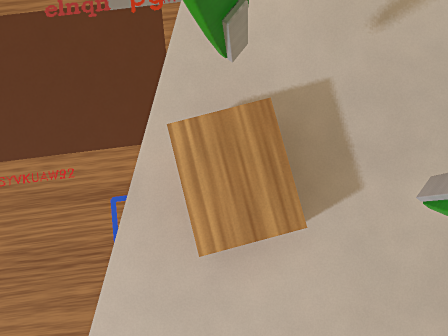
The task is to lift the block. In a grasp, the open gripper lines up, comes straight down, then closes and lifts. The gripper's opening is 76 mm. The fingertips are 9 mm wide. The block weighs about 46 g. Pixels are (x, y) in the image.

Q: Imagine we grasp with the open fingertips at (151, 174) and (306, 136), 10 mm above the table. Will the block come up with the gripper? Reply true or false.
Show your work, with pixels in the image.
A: Way in: clear.
The fingers overlap it by 18 mm from their tips.
Width at the pads: 46 mm
Once gripped, the pads press on it head-on.
Weight: about 46 g
Center of mass: (237, 178), 12 mm horizontally from the middle of where it's gripped
The pads can hold that.
Answer: true
